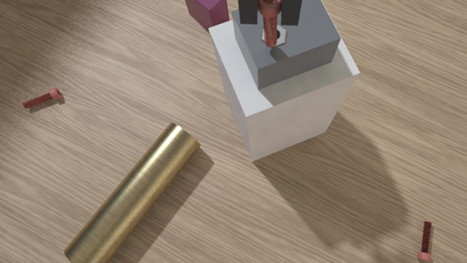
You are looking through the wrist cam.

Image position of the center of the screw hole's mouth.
(273, 34)
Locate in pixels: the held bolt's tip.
(270, 42)
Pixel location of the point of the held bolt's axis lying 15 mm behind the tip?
(270, 22)
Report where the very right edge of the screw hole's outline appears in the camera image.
(280, 34)
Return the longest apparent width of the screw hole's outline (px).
13
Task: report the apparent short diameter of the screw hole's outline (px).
11
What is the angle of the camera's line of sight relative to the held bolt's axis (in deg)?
32
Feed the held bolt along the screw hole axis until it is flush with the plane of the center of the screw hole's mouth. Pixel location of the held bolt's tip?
(270, 45)
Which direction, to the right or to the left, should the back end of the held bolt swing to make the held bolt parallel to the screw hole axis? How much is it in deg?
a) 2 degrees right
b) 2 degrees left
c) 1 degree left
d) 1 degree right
a
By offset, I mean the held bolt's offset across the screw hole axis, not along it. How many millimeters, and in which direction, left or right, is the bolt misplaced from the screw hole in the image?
1.3 mm, left
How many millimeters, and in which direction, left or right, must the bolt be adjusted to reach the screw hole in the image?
1.3 mm, right
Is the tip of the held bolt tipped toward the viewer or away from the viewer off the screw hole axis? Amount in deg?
0 degrees
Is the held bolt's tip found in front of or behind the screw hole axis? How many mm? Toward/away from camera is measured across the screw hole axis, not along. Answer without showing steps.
6.2 mm in front
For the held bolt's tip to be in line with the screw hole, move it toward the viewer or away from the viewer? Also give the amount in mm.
6.2 mm away
